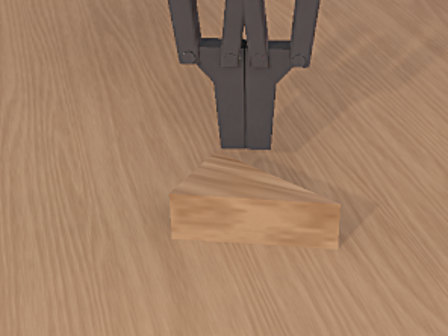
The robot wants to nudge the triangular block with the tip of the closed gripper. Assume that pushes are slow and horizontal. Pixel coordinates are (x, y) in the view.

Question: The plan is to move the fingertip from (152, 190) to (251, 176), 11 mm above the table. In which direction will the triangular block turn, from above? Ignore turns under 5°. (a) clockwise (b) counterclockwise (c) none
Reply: a
